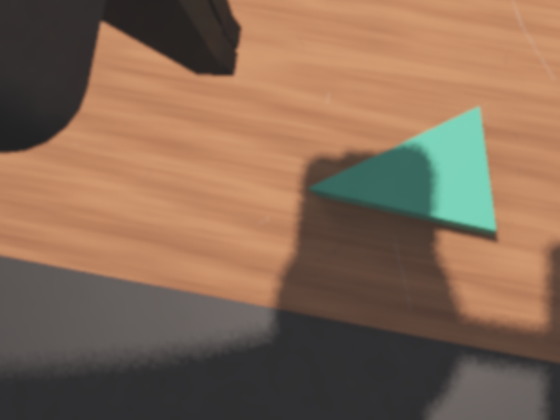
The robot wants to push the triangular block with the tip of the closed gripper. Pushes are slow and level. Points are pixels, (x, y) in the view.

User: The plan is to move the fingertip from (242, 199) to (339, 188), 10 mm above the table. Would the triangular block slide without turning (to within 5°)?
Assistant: Yes.
